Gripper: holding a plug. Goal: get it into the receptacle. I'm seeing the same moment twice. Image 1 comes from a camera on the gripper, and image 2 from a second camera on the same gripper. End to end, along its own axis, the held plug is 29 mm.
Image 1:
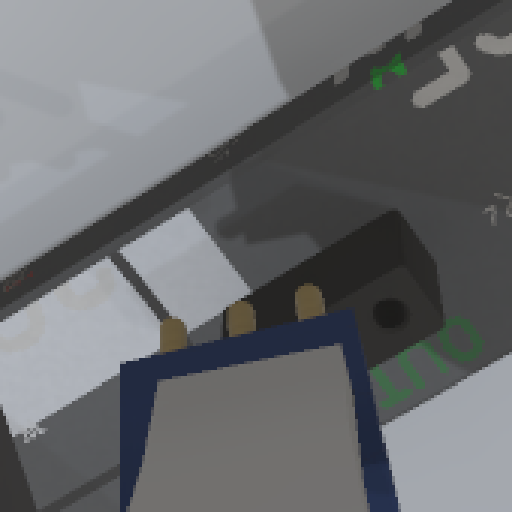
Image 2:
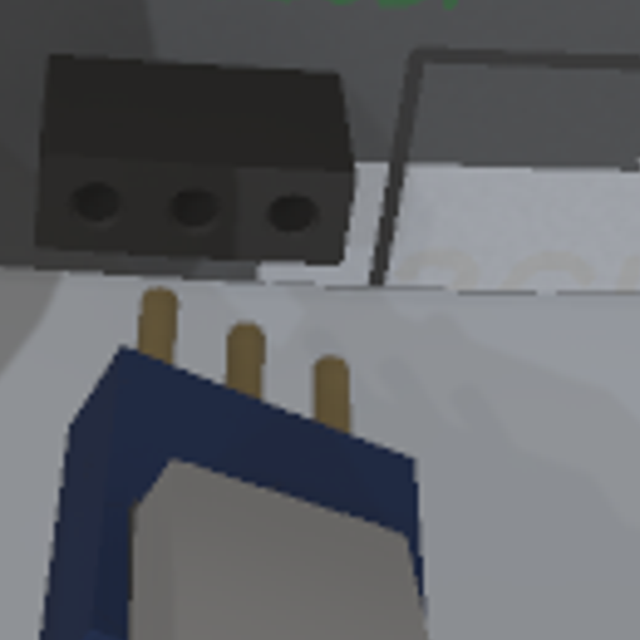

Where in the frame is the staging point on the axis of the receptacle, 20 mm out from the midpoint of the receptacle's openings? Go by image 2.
[206, 467]
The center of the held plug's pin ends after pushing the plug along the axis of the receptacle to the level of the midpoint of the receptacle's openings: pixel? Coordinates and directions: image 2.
[244, 318]
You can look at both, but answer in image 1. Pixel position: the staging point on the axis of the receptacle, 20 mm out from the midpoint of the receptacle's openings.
[338, 498]
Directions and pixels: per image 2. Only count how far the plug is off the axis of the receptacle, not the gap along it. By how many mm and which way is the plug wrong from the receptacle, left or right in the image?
2.3 mm right
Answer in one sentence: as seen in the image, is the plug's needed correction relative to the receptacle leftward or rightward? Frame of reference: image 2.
Its needed correction is leftward.
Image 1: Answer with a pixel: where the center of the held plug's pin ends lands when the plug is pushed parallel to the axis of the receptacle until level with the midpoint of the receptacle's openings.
[240, 303]
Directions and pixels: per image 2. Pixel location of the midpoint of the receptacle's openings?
[194, 212]
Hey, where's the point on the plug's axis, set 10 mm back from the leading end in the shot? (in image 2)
[242, 456]
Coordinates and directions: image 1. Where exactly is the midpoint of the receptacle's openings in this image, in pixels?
[331, 349]
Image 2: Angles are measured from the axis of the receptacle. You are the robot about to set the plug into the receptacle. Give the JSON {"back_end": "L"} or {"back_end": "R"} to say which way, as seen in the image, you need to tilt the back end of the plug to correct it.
{"back_end": "R"}
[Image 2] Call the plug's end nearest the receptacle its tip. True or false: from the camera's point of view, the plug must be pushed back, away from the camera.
False
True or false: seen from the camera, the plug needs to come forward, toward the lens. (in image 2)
True
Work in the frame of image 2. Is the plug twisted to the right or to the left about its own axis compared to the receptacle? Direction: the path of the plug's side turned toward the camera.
Right
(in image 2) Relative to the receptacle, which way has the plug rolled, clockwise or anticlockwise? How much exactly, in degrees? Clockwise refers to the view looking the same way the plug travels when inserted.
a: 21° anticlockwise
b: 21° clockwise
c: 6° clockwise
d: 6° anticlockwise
b
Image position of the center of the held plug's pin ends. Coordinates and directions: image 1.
[240, 313]
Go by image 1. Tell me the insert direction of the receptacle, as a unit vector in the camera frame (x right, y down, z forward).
[0.00, -0.47, 0.89]
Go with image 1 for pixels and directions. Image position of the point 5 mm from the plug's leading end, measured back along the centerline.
[243, 345]
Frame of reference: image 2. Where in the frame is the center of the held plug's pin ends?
[245, 336]
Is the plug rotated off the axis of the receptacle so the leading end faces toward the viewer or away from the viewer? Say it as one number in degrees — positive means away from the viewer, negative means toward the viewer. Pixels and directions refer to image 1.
1
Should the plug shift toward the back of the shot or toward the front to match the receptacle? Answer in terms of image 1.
Toward the back
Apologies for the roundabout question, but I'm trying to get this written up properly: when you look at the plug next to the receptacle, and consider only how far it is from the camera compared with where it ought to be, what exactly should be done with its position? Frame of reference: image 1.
Move it farther from the camera
